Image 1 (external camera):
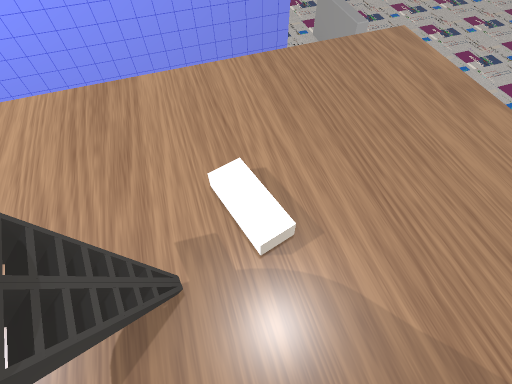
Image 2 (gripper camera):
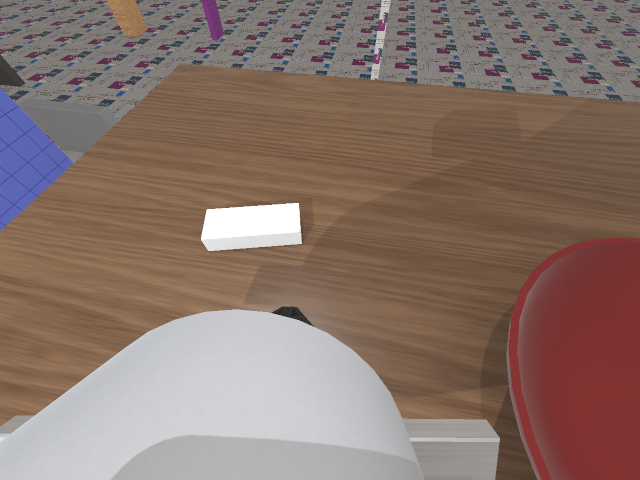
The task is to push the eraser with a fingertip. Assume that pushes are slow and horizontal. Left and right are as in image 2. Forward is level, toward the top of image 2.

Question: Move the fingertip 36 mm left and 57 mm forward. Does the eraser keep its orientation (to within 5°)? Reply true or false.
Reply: false

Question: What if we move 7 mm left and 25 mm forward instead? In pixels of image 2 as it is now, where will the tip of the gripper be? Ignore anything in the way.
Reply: (279, 268)

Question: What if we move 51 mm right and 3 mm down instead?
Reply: (384, 312)
